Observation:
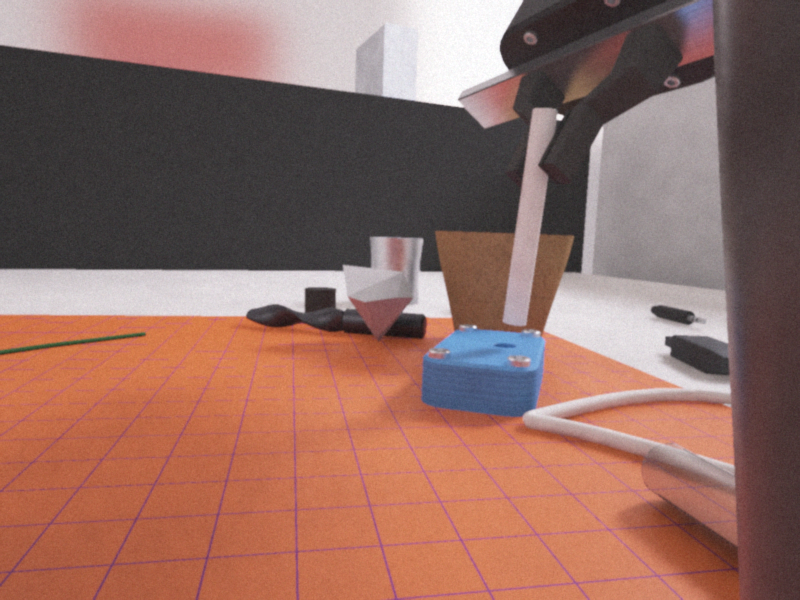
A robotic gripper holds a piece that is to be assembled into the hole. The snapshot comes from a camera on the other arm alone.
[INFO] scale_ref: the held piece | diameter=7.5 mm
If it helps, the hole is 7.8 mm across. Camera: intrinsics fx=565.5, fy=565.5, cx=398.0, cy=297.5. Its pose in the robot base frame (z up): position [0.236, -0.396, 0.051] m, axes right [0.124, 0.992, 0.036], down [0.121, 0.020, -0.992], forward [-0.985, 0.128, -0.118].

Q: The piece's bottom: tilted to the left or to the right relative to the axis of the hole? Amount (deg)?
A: 5° left
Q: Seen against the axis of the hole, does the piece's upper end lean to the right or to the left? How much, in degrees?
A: 5° right
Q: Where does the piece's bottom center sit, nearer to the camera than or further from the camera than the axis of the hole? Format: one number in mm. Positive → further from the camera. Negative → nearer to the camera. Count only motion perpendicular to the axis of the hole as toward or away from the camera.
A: -2.3
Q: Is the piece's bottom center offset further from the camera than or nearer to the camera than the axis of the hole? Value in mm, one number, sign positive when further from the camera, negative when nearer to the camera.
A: -2.3
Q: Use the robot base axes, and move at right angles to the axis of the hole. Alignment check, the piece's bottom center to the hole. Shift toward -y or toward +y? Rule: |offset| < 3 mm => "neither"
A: neither
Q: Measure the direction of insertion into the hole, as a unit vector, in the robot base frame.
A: [0.00, 0.00, -1.00]
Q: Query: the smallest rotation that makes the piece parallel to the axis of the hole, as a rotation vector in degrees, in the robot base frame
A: [3, -5, 0]
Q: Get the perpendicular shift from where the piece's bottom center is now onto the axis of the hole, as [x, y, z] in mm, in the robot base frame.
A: [-3.0, -1.9, 0.0]
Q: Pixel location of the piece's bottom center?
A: [514, 322]
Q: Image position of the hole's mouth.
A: [504, 345]
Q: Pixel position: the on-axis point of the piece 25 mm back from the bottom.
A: [525, 248]
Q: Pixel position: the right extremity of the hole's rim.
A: [516, 346]
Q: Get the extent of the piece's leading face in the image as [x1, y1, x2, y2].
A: [502, 319, 525, 325]
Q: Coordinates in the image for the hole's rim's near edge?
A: [504, 347]
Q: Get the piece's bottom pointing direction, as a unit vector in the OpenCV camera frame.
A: [-0.10, 0.98, 0.20]
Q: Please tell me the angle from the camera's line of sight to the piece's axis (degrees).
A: 78
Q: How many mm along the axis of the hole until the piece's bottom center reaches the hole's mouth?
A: 8.3 mm
